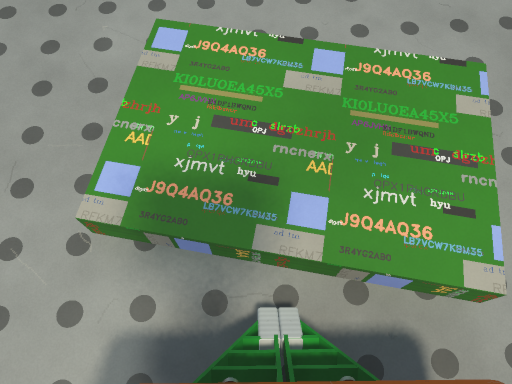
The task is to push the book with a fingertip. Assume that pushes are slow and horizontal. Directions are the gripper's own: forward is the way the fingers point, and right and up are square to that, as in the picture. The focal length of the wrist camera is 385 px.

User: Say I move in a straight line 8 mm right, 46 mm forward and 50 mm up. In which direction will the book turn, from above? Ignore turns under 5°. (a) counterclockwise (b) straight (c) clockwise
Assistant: b
